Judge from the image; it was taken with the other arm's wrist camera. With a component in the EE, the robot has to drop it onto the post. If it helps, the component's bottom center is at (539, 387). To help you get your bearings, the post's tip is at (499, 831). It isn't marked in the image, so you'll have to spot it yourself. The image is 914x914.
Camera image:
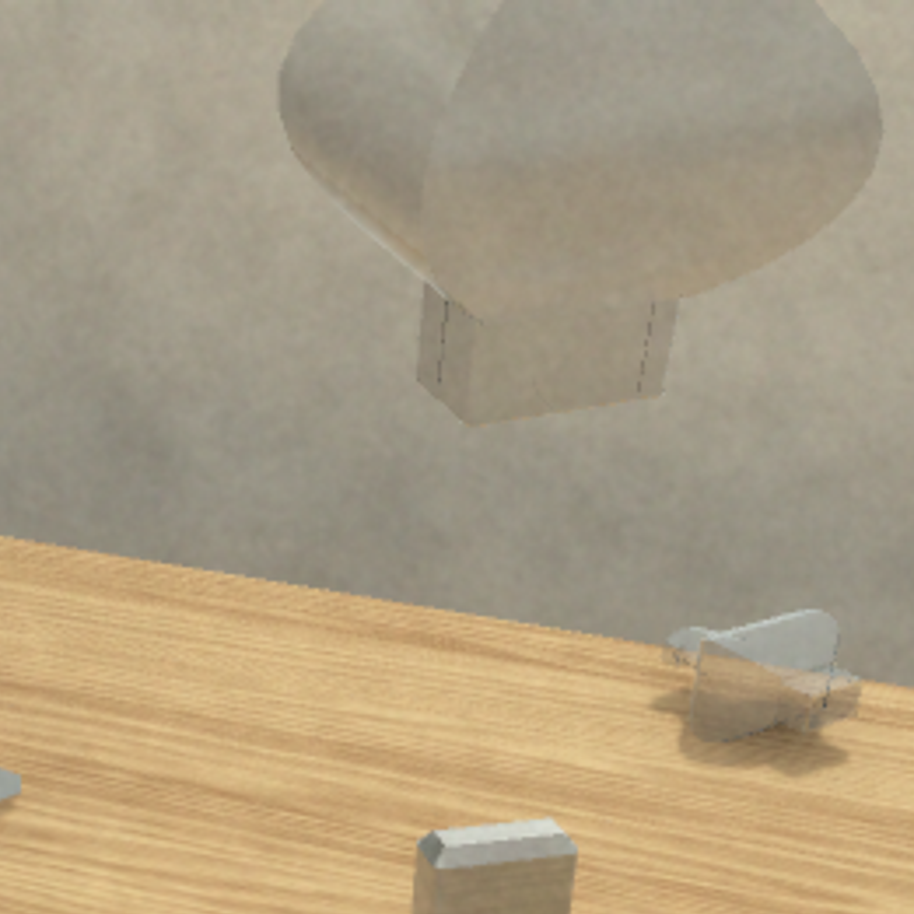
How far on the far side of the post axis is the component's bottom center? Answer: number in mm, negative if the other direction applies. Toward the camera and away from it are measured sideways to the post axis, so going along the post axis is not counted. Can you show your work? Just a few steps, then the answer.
Bottom at (539, 387), post at (499, 831)
Gap along the axis ≈ 55.9 mm
Pushed straight on, it lands at (493, 842)
Its miss has a component of 11.5 px toward the camera
Scale that way ≈ 3.78 px/mm
Offset = 11.5 / 3.78 = 3.0 mm
Final answer: -3.0
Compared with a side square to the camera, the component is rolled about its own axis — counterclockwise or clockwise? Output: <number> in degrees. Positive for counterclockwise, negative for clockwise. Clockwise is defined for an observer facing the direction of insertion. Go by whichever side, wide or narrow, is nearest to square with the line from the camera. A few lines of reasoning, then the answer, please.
Across its bottom, its midline runs from (439, 403) to (634, 373)
Square to the camera, that would run from (427, 375) to (652, 400)
So it's rolled about 33° counterclockwise
Final answer: 33
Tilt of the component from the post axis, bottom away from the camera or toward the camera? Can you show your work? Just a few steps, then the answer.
If it were straight, the component would be seen about 77° from end-on
It's seen about 66° from end-on
Its top leans 77 - 66 = 11° toward the camera, so its bottom points away from the camera
Final answer: away
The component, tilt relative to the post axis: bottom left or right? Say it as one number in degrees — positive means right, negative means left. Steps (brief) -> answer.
Bottom at (539, 387)
30 mm back along its center line: (579, 91)
If it were straight, that would be at (570, 80)
The difference has a component of 10.0 px right
At about 10.33 px/mm, that's 10.0 / 10.33 = 1.0 mm
Its top leans asin(1.0 / 30) = 2° that way, so its bottom points left
Final answer: -2
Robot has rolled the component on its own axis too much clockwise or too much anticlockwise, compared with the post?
anticlockwise
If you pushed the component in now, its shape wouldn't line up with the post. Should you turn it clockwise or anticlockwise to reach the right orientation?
Turn it clockwise.
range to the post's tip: 21.2 cm
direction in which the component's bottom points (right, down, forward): [-0.05, 0.75, 0.65]
